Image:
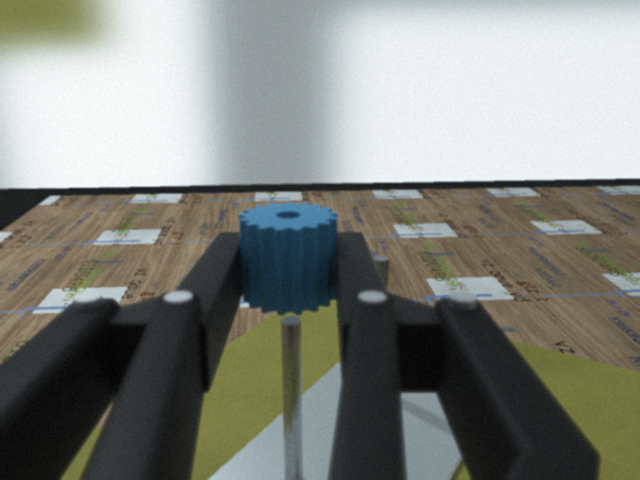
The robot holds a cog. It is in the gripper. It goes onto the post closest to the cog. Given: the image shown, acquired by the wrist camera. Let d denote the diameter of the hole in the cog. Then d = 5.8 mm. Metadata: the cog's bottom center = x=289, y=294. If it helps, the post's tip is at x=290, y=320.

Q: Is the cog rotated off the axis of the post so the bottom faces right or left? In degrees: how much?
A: 0.0°
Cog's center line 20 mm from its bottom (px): x=288, y=215
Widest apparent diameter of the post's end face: 20 px
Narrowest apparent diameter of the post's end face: 9 px
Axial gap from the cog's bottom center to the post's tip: 7 mm
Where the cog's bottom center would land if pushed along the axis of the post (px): x=290, y=320
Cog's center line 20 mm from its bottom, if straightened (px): x=288, y=215
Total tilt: 0.0°
